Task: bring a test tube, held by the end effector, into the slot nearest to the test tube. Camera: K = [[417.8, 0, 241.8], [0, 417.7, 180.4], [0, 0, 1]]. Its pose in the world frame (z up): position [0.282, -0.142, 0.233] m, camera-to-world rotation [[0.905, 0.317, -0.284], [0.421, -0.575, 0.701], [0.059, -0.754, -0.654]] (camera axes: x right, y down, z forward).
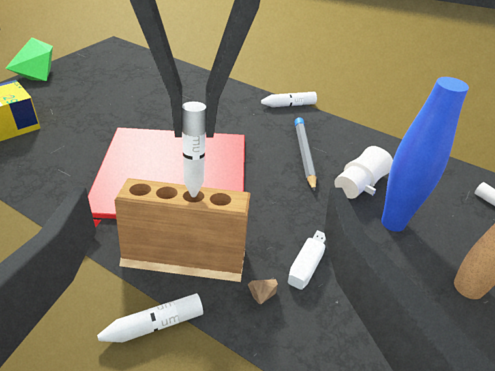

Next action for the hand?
It's lined up and straight, so guide it straight in.

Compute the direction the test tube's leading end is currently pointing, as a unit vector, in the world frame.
[0.05, -0.12, -0.99]

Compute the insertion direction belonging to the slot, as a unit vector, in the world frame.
[0.04, -0.12, -0.99]

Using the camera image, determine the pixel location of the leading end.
(193, 195)

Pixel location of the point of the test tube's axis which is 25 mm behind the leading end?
(193, 161)

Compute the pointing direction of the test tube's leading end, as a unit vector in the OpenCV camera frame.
[-0.07, 0.83, 0.55]

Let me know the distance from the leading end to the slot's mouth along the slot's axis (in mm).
0.2

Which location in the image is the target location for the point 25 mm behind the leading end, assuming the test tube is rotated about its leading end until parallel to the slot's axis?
(194, 161)

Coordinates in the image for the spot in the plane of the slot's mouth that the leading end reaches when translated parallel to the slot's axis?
(193, 195)
